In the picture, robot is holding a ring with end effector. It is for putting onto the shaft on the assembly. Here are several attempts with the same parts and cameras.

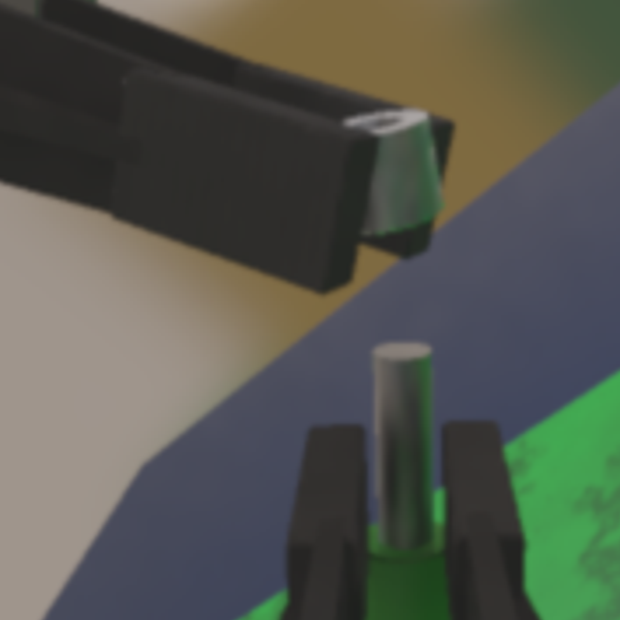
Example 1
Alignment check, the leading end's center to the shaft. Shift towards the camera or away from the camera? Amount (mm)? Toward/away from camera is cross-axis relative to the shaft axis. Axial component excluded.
towards, 1 mm
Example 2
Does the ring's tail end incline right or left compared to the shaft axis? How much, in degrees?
left, 10°
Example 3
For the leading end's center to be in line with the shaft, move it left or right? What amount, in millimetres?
right, 1 mm
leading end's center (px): [390, 216]
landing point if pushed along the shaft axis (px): [394, 349]
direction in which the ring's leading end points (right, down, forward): [0.17, 0.92, 0.35]

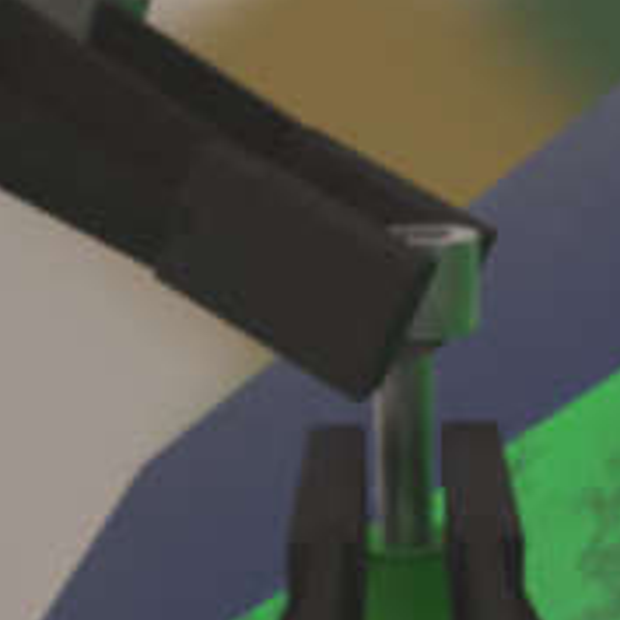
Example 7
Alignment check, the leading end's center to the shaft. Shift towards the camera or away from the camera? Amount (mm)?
away, 2 mm
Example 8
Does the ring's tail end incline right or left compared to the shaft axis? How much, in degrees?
0°
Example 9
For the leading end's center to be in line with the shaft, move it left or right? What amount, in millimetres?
left, 4 mm
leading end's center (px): [423, 325]
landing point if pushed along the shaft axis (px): [424, 353]
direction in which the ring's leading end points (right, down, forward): [0.00, 0.97, 0.24]

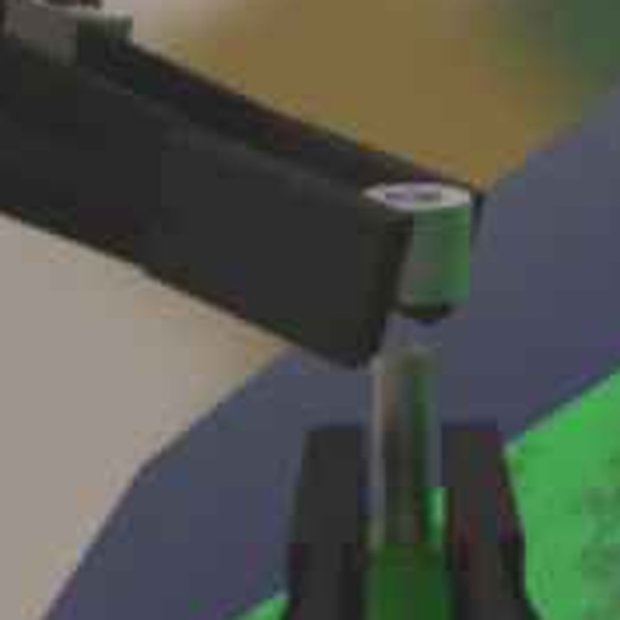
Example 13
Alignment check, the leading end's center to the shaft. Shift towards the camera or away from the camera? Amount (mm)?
away, 3 mm
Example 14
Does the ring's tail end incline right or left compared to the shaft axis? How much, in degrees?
right, 1°
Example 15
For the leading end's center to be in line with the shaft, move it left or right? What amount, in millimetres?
left, 2 mm
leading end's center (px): [415, 288]
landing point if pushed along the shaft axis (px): [416, 354]
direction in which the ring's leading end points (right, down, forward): [-0.01, 0.95, 0.30]

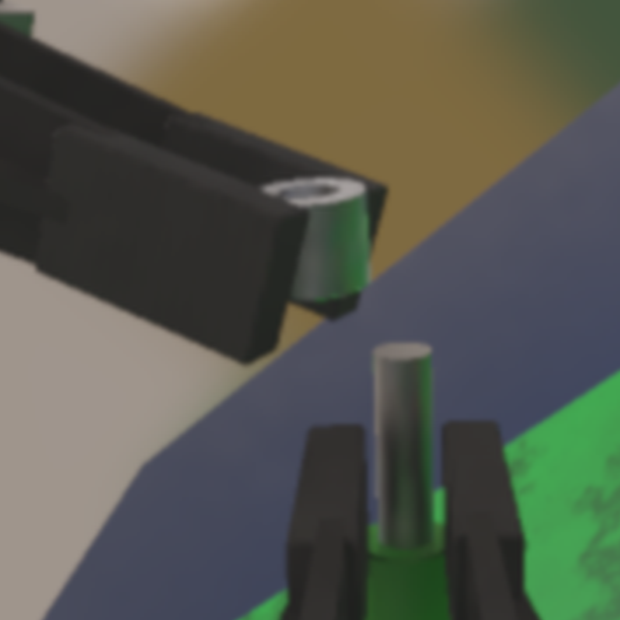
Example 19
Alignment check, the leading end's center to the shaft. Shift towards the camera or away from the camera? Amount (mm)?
away, 1 mm
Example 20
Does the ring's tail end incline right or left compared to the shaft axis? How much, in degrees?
left, 2°
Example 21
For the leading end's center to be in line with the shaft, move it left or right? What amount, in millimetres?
right, 14 mm
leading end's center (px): [316, 283]
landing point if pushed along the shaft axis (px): [319, 354]
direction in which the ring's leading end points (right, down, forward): [0.03, 0.94, 0.33]

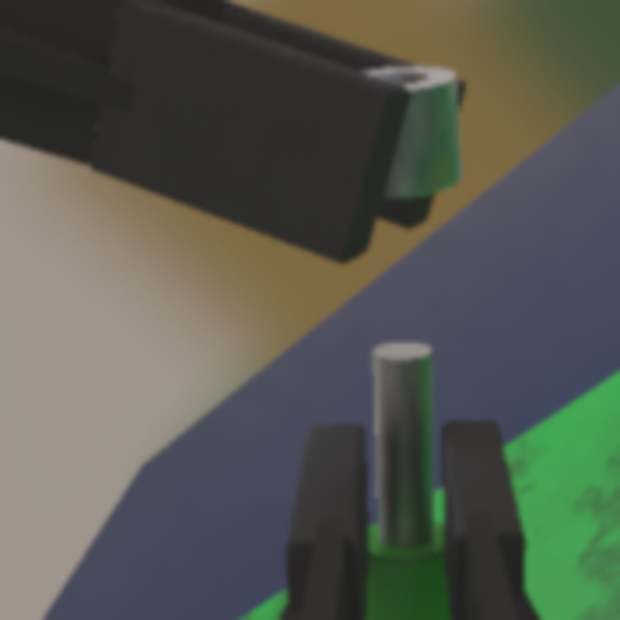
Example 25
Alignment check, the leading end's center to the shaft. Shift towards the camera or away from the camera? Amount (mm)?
away, 13 mm
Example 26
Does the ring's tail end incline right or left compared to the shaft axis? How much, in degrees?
left, 4°
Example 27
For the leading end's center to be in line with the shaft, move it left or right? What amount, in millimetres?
left, 1 mm
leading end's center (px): [403, 181]
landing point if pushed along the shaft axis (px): [407, 372]
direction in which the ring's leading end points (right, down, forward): [0.06, 0.92, 0.39]

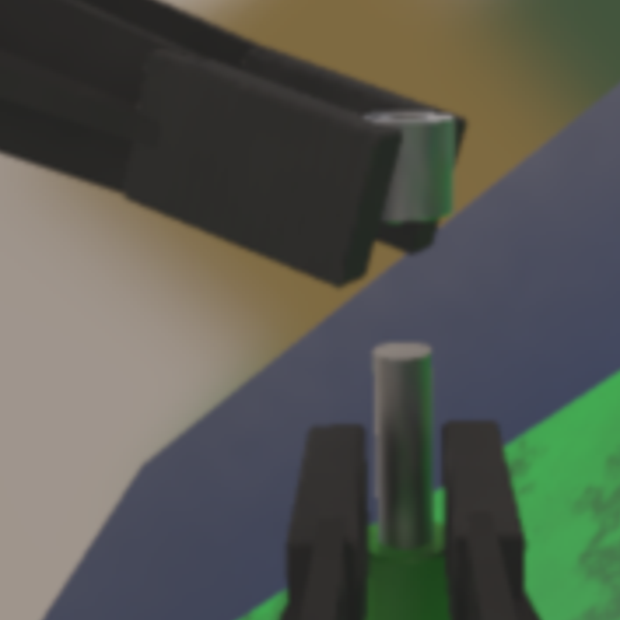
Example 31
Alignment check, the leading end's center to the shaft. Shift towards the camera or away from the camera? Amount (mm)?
0 mm
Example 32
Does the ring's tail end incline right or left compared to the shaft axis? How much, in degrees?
0°
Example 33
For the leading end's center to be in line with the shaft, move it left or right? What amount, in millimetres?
0 mm
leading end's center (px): [399, 213]
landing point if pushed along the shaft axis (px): [402, 350]
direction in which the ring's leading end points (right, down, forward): [0.00, 0.97, 0.24]

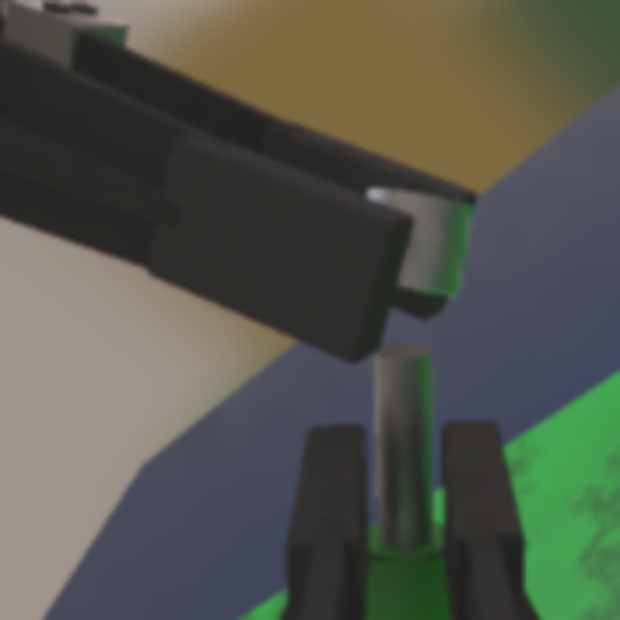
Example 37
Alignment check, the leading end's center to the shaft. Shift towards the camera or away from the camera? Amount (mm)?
towards, 4 mm
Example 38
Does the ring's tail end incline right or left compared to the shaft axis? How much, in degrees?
right, 11°
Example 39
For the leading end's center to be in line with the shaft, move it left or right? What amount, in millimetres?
left, 1 mm
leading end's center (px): [406, 287]
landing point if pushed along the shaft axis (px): [407, 344]
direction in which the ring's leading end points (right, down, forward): [-0.17, 0.99, 0.03]

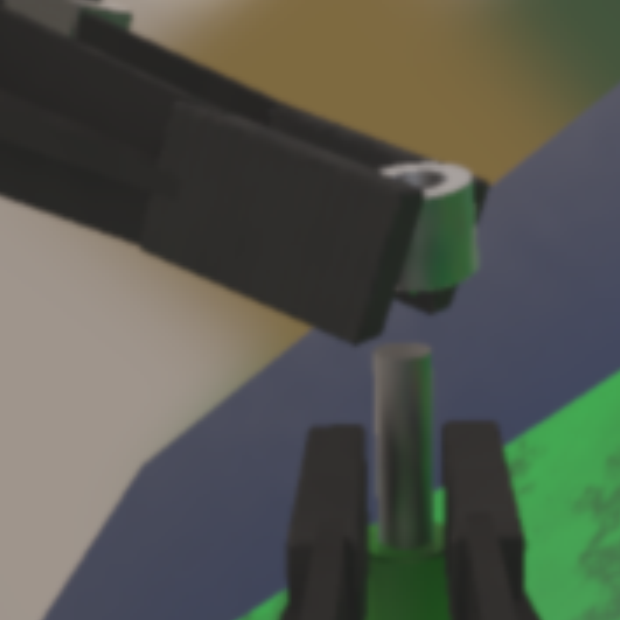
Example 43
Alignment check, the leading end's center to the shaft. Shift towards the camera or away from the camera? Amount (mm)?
away, 1 mm
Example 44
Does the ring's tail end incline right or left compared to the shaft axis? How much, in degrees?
left, 5°
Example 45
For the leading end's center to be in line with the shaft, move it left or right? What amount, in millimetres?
left, 4 mm
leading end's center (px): [424, 270]
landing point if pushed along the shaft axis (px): [425, 352]
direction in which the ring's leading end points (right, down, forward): [0.07, 0.91, 0.42]
